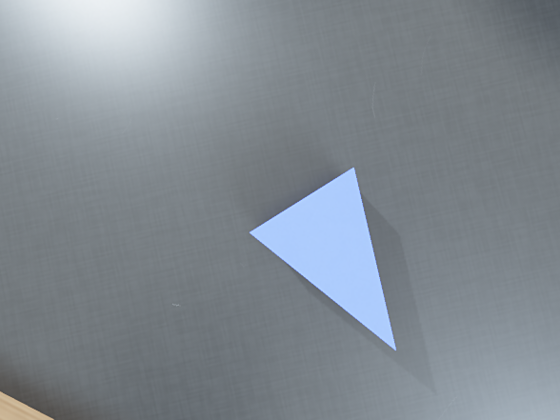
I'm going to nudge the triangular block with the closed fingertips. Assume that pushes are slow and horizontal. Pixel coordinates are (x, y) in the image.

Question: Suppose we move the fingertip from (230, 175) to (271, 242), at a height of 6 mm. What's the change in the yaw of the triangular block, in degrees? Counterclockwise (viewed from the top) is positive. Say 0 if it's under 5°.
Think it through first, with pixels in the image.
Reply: In the image, it goes mostly down.
The center of mass is at (330, 246).
The push's line passes left of the center of mass.
Pushing down, left of the center of mass, turns it counterclockwise.
Answer: 29
